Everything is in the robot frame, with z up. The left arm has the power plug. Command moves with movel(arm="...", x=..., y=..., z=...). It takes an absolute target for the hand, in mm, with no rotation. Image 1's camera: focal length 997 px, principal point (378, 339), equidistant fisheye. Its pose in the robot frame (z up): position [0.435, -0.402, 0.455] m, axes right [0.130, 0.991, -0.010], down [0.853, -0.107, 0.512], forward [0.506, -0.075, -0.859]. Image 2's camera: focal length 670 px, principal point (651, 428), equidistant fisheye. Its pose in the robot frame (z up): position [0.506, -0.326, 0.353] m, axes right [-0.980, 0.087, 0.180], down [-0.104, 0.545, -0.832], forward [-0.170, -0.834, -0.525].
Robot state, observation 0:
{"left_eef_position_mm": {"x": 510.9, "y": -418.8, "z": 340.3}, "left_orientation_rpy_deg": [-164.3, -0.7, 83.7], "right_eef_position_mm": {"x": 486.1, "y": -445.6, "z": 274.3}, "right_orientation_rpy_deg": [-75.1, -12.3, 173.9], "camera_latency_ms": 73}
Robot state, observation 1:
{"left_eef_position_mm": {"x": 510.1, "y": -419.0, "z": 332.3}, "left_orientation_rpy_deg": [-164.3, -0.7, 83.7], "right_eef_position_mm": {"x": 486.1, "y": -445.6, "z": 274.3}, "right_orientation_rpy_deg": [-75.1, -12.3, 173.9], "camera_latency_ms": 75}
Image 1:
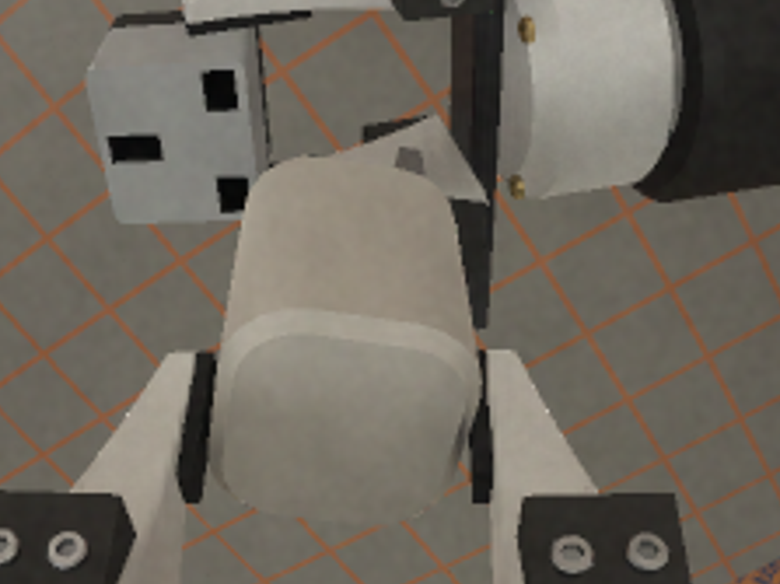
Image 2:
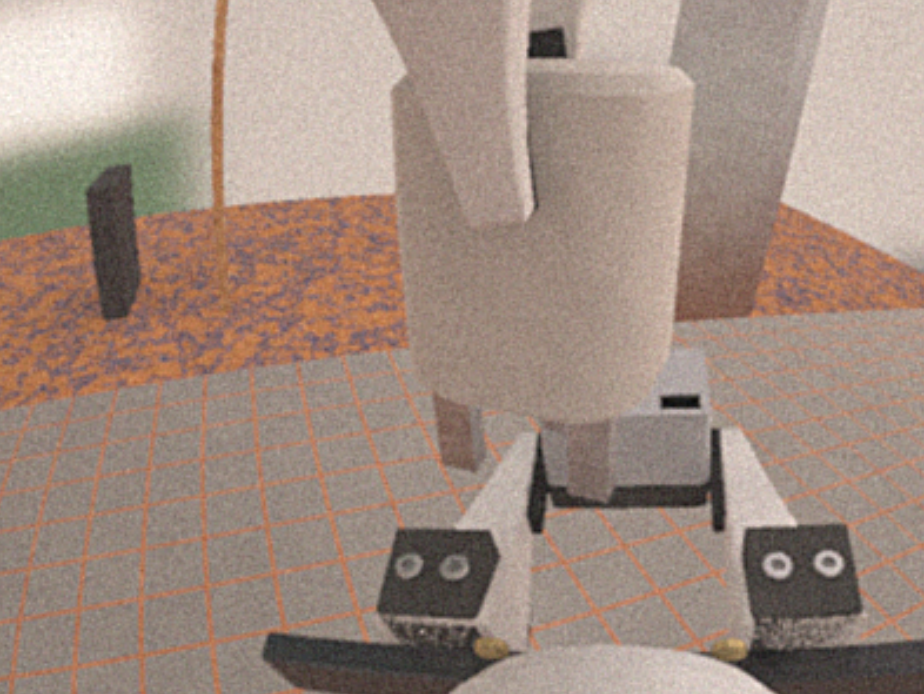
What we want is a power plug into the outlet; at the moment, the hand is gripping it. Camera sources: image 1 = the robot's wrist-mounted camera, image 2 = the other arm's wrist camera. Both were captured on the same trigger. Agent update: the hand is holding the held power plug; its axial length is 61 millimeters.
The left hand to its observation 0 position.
movel(arm="left", x=510.9, y=-418.8, z=340.3)
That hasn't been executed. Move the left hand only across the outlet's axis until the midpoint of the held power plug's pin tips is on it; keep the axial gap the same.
movel(arm="left", x=495.4, y=-447.4, z=334.9)
